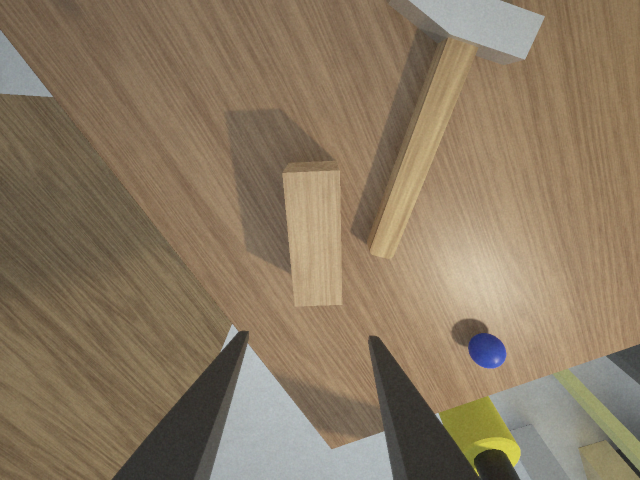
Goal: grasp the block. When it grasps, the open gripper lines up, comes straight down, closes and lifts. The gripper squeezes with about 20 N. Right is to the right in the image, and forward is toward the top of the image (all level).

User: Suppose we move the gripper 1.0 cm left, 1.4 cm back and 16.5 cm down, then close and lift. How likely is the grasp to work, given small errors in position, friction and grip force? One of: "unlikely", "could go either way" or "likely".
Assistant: unlikely
